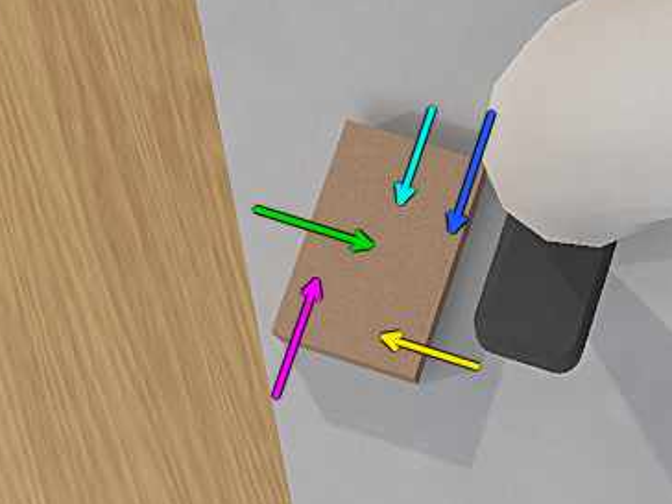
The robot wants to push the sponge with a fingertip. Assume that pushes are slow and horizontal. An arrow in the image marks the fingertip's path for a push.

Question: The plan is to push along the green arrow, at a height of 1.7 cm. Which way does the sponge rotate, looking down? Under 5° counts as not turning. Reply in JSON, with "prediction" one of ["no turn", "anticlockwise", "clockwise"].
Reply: {"prediction": "no turn"}
